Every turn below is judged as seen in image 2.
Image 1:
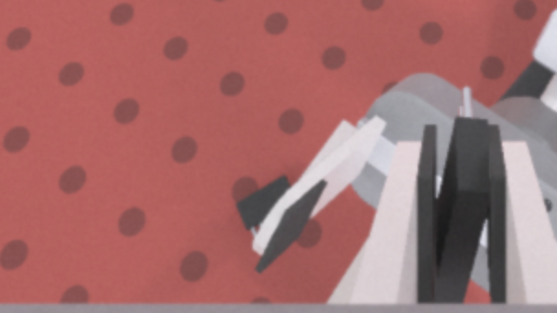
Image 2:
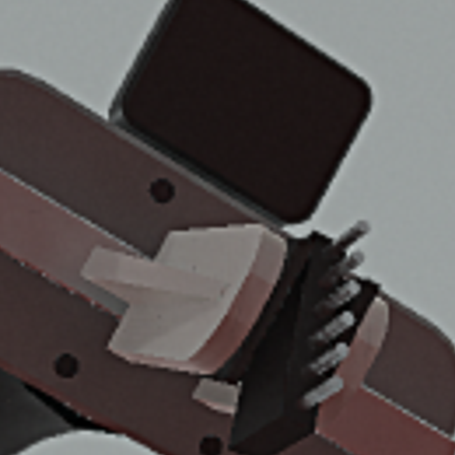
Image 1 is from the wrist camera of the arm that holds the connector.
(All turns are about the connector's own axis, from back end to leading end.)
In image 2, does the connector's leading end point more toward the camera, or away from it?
toward
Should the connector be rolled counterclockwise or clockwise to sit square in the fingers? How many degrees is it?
clockwise, 10 degrees
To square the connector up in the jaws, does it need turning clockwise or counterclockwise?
clockwise
